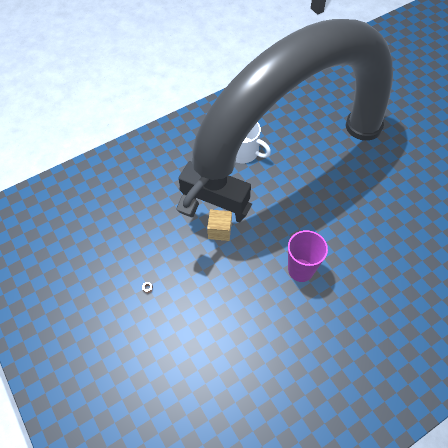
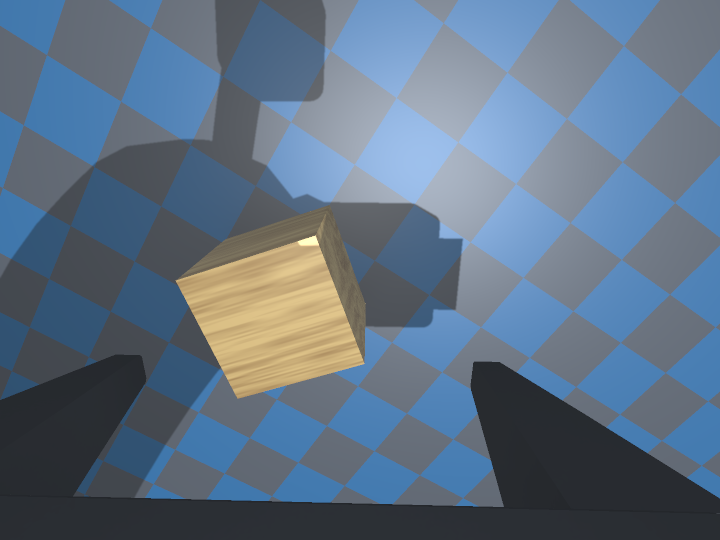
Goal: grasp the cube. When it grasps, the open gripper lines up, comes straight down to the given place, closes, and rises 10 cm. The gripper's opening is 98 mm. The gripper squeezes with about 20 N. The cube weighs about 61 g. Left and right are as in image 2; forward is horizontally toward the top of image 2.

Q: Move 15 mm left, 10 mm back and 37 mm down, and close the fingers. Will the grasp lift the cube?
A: Yes
